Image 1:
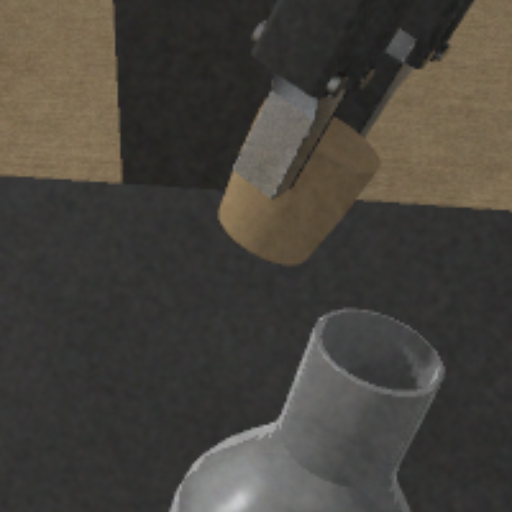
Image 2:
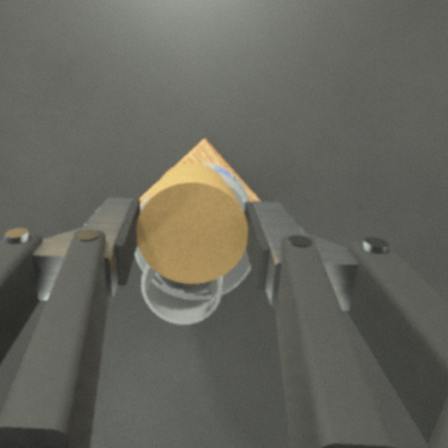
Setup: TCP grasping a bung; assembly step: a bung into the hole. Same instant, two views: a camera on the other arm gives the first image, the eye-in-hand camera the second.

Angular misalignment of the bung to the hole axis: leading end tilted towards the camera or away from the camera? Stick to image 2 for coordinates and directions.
towards
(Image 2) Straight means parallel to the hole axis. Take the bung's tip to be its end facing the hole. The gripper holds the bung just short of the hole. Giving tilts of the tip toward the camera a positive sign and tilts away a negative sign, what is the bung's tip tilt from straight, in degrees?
+9°
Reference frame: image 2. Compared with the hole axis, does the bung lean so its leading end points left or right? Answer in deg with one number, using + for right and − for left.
-8
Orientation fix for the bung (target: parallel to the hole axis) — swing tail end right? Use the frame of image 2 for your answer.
no
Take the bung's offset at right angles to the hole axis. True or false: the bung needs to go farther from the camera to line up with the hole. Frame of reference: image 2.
True
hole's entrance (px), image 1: (379, 348)
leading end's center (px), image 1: (263, 232)
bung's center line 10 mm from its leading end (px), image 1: (283, 199)
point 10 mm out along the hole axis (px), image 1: (394, 314)
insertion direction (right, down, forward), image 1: [-0.24, 0.81, 0.54]
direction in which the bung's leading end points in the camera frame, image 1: [-0.43, 0.74, 0.52]
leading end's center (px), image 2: (191, 197)
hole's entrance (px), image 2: (181, 287)
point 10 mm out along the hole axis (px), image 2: (178, 298)
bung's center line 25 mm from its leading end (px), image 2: (191, 229)
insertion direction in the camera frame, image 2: [0.13, -0.19, 0.97]
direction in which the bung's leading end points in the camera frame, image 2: [0.05, -0.36, 0.93]
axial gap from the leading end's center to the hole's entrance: 11.3 mm
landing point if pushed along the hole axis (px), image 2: (194, 192)
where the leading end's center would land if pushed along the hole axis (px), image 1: (251, 270)
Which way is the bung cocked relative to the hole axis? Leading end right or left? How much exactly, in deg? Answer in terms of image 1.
left, 11°
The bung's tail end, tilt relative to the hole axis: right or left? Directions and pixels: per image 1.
right
